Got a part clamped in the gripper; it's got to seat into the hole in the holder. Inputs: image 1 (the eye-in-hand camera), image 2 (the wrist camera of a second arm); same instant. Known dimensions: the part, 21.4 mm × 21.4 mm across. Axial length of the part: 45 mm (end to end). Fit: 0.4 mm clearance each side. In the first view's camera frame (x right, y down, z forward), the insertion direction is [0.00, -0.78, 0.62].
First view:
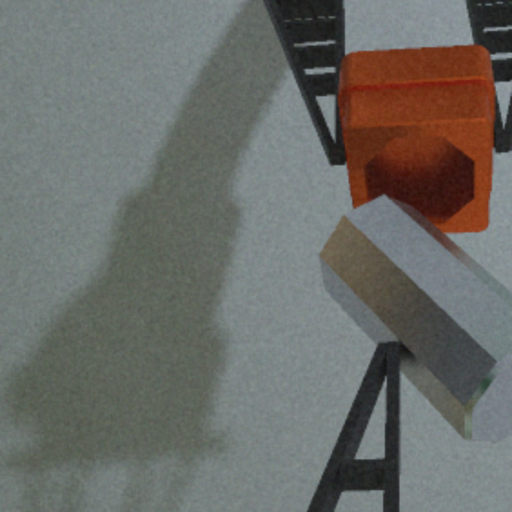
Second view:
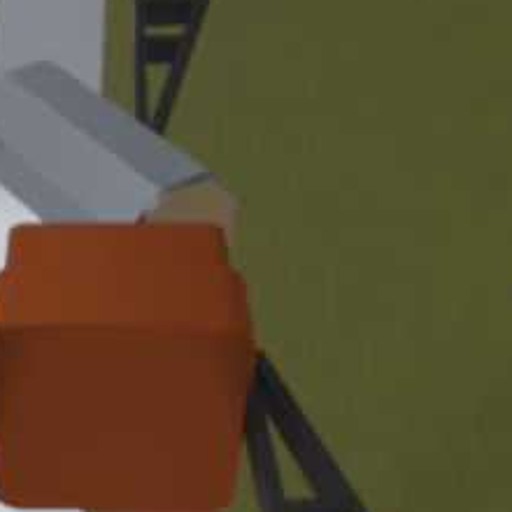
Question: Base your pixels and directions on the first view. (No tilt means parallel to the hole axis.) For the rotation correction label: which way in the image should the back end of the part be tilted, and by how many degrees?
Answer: Left, 34°
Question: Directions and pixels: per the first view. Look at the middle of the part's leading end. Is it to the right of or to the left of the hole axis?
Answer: Left
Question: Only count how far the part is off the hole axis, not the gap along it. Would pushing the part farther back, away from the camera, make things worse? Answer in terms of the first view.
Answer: Yes
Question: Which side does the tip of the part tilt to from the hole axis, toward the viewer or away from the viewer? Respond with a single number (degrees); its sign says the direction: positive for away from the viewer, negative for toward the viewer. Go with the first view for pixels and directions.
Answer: 3
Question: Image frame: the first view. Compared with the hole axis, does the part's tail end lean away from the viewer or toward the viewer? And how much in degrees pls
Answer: Toward, 3 deg
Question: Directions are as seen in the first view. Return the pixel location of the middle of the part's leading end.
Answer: [367, 246]
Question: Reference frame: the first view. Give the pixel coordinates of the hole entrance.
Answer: [420, 183]
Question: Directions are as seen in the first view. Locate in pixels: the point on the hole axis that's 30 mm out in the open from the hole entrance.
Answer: [423, 289]
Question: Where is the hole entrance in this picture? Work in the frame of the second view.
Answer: [113, 308]
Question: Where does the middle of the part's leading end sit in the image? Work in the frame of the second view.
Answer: [182, 244]
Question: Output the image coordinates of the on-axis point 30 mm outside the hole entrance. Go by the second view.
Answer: [111, 194]
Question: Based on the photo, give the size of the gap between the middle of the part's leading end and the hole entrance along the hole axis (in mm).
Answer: 17.1 mm
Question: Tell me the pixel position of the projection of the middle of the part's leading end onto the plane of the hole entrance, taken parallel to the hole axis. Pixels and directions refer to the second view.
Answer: [189, 313]
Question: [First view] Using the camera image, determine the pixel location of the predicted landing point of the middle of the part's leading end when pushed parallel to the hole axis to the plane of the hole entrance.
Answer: [368, 188]
